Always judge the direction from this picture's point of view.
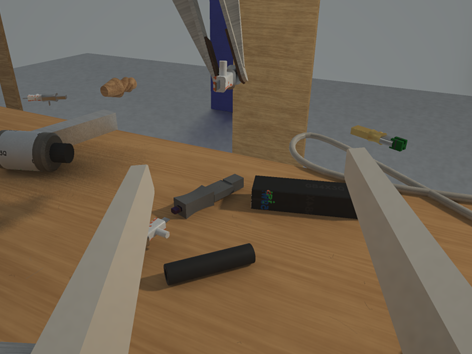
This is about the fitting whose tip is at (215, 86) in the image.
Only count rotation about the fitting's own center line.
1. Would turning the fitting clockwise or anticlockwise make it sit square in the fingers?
anticlockwise
